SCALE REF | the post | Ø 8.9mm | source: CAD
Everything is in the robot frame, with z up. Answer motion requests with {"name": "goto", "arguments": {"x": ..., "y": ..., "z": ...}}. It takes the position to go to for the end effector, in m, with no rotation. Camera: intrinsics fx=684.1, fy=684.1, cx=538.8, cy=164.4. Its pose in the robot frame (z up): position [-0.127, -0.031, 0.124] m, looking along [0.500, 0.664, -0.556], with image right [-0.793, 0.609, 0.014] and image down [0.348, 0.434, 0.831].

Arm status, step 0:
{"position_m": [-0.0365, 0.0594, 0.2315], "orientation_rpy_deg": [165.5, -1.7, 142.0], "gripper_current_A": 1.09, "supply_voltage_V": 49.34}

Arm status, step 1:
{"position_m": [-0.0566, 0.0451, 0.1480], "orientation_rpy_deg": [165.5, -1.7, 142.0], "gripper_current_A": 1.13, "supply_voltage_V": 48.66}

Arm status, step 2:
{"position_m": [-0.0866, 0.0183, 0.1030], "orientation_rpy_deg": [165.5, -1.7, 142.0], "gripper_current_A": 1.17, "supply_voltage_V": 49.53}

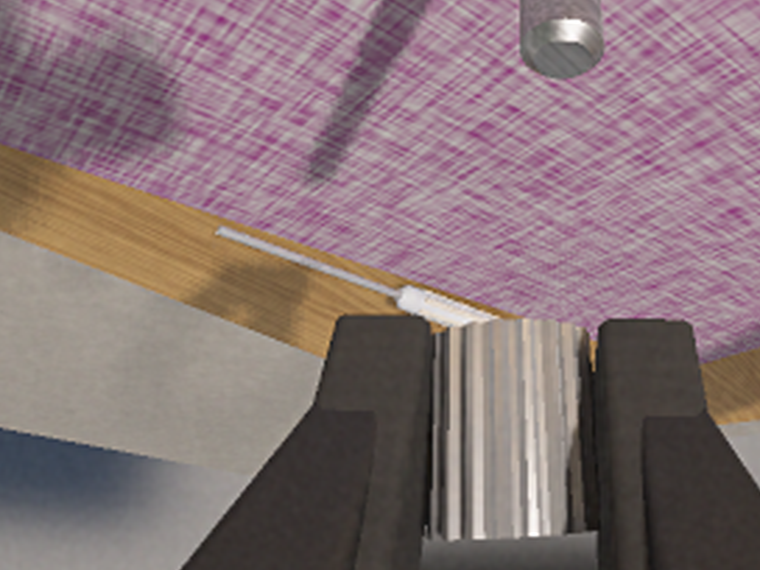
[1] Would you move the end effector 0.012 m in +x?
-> {"name": "goto", "arguments": {"x": -0.0746, "y": 0.0183, "z": 0.1030}}
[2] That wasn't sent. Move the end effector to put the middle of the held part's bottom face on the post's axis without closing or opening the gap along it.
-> {"name": "goto", "arguments": {"x": -0.0973, "y": 0.0136, "z": 0.1030}}
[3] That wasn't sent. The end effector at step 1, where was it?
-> [-0.0566, 0.0451, 0.1480]
